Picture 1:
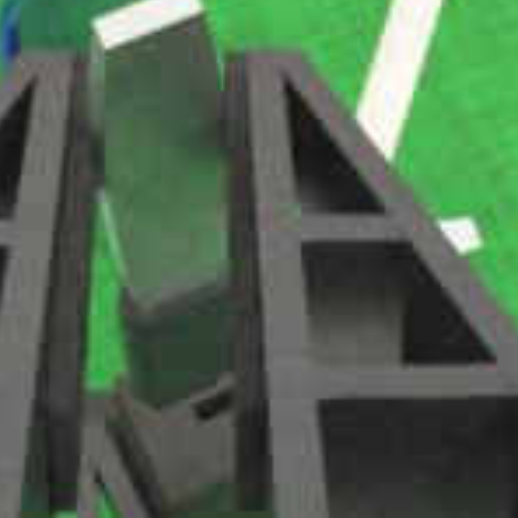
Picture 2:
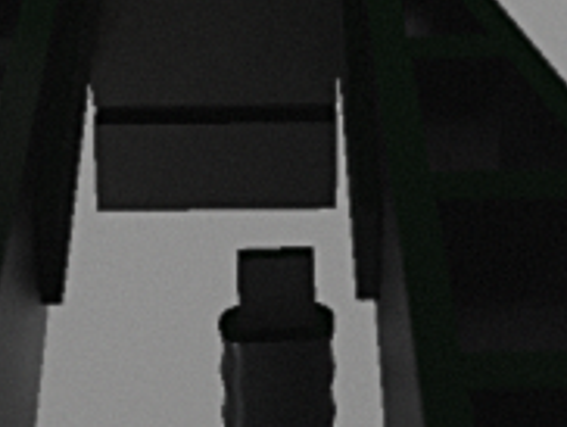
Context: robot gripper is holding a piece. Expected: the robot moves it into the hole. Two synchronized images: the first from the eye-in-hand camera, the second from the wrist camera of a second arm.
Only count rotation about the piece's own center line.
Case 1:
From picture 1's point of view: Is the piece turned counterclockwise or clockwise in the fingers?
counterclockwise

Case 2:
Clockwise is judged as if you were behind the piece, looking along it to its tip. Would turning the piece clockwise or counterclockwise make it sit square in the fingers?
clockwise

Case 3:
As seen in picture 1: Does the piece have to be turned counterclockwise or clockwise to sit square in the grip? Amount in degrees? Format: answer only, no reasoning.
clockwise, 23°

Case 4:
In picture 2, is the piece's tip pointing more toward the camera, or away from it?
toward

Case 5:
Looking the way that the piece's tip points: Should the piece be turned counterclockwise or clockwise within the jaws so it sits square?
clockwise
